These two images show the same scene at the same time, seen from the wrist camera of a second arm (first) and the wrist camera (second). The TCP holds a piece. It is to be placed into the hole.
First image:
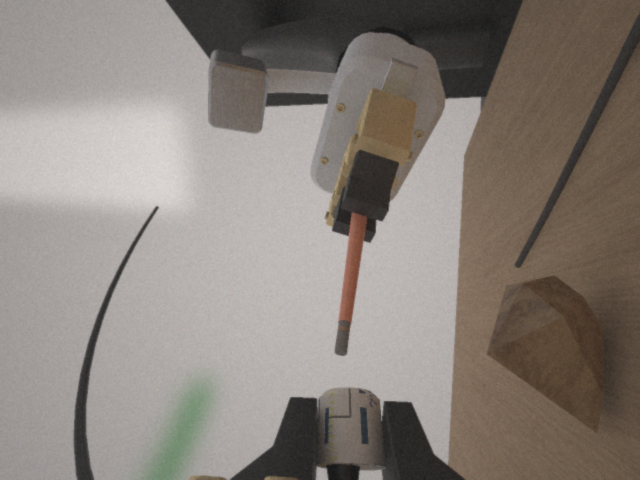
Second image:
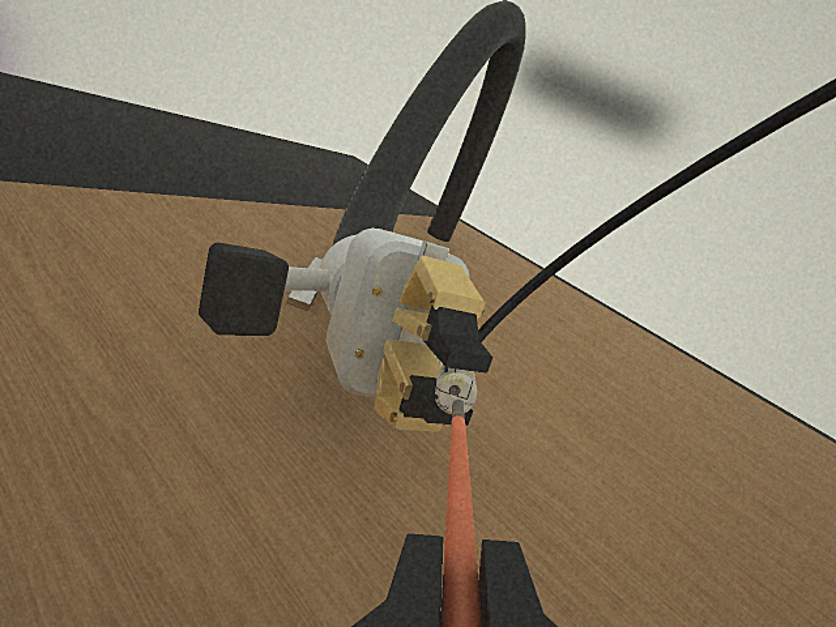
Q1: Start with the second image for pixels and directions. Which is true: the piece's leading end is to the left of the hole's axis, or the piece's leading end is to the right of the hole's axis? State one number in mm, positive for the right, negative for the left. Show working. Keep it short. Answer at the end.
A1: Tip at [458, 404], hole at [454, 390]
Gap along the axis ≈ 11.4 mm
Pushed straight in, it lands at [457, 390]
Its miss has a component of 2.8 px to the right
Scale that way ≈ 2.73 px/mm
Offset = 2.8 / 2.73 = 1.0 mm
Final answer: 1.0

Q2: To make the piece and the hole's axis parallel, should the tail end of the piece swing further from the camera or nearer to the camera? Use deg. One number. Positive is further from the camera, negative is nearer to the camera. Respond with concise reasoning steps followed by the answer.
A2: Tip at [458, 404]
50 mm back along its center line: [459, 529]
If it were straight, that would be at [461, 501]
The difference has a component of 29.5 px further from the camera
At about 3.97 px/mm, that's 29.5 / 3.97 = 7.4 mm
Its tail end leans asin(7.4 / 50) = 9° that way, so its tip points nearer to the camera
Final answer: -9
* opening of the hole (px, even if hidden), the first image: [342, 392]
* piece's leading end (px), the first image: [340, 353]
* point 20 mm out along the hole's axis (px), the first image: [341, 325]
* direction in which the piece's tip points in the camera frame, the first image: [-0.18, 0.71, -0.68]
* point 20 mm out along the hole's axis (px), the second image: [455, 415]
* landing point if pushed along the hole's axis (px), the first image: [341, 393]
